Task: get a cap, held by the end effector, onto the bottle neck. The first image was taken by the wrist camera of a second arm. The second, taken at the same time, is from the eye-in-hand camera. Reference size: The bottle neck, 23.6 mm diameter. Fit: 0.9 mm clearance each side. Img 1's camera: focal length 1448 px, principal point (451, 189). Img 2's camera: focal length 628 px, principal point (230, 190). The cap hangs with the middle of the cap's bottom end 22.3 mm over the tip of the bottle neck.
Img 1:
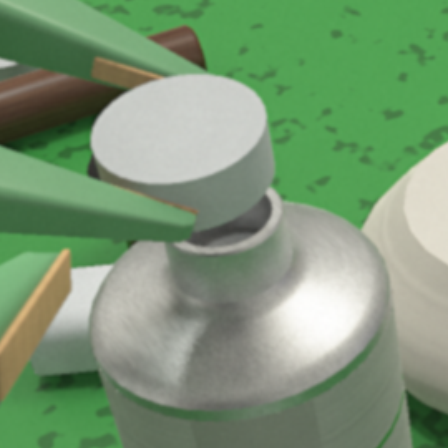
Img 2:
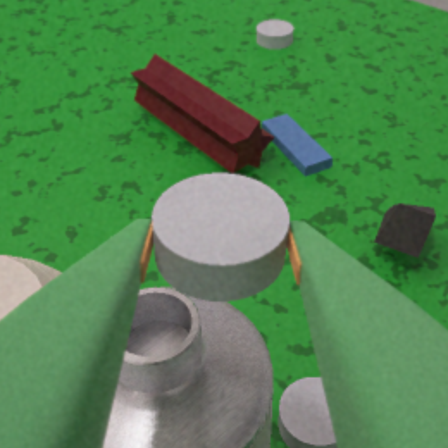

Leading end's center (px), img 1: (190, 177)
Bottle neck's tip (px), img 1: (221, 214)
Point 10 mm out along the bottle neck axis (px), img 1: (212, 172)
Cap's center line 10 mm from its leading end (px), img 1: (180, 131)
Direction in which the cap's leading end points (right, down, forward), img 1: [0.06, 0.75, 0.65]
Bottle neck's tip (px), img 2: (152, 323)
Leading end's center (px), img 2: (220, 252)
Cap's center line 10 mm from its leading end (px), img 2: (220, 218)
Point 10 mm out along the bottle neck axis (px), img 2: (148, 296)
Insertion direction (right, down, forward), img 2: [0.01, 0.76, 0.65]
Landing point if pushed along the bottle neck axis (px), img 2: (222, 315)
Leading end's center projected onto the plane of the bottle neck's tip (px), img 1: (212, 274)
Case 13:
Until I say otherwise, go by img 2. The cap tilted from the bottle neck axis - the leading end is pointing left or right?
Left
